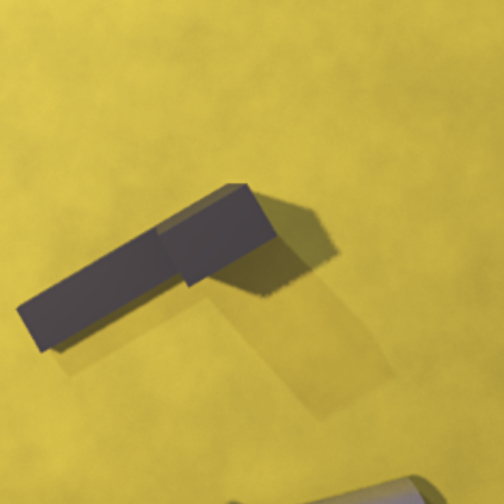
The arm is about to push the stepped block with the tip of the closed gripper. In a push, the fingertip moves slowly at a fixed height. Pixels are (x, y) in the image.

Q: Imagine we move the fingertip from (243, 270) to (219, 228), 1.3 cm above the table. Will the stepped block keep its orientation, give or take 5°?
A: No.
